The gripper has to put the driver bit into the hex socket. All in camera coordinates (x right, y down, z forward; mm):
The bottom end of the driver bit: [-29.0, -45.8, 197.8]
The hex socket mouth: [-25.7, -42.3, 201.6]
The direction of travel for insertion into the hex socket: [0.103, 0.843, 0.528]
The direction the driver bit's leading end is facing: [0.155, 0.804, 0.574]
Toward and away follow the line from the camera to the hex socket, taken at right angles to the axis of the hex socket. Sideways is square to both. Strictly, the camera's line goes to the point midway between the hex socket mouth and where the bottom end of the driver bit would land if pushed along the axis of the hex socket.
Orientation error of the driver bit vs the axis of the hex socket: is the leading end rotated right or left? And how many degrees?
right, 4°
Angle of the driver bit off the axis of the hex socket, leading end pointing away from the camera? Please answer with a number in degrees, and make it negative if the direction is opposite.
+3
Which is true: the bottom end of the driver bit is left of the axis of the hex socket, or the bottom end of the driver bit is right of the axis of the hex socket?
left
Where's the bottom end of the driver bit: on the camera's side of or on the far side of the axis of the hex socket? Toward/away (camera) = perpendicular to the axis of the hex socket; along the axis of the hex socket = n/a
camera's side
